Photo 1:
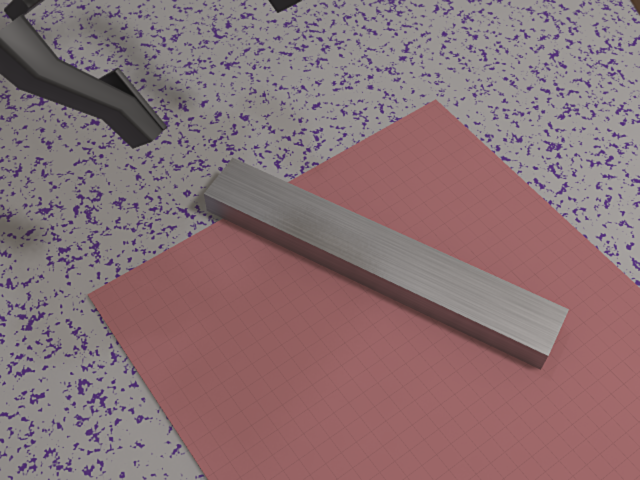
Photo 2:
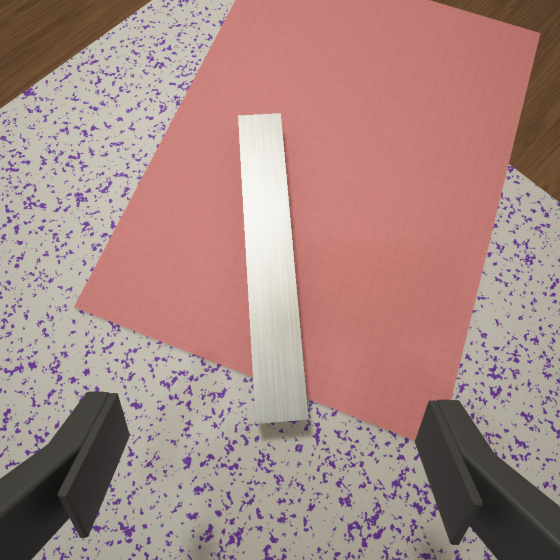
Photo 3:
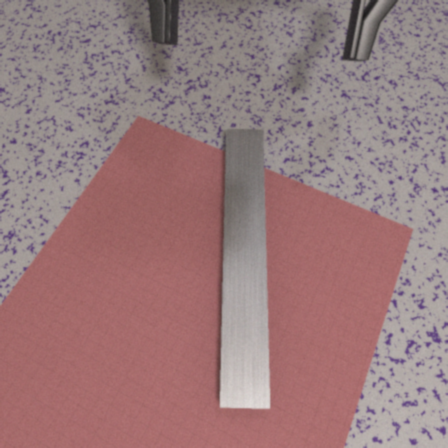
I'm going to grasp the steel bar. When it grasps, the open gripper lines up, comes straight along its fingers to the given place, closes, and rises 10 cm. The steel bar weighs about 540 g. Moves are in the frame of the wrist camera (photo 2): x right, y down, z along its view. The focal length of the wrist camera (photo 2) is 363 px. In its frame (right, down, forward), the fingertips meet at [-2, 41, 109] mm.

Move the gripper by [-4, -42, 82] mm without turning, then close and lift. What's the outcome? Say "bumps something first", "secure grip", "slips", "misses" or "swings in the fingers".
misses

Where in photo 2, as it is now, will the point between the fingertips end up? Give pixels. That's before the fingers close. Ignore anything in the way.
[269, 278]

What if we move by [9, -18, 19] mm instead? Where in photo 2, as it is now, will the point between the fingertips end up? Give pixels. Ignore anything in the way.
[299, 346]
